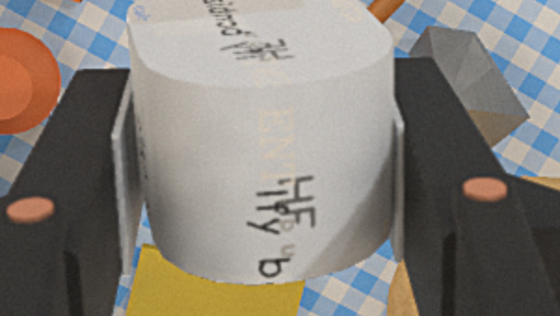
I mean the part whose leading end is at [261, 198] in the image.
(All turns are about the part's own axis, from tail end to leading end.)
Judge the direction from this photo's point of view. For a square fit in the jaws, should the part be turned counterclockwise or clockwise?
clockwise
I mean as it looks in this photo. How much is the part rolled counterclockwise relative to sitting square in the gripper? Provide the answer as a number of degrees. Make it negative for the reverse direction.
11
